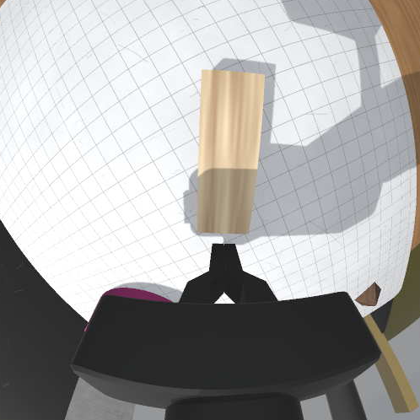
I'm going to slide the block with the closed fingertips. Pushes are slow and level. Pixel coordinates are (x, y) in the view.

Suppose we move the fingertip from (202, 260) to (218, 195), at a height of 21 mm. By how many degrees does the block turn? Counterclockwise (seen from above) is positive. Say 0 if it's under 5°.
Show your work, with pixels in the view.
In the view, it goes mostly up.
The center of mass is at (227, 154).
The push's line passes through the center of mass.
Pushing up, through the center of mass, slides it with almost no turn.
Answer: 0
